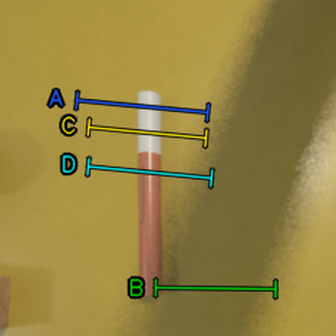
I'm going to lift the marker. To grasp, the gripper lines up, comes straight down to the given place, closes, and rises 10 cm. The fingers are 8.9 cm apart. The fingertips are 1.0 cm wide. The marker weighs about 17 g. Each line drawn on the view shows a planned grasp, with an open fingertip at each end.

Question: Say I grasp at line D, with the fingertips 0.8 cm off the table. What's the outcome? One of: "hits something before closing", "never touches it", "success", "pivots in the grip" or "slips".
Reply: success
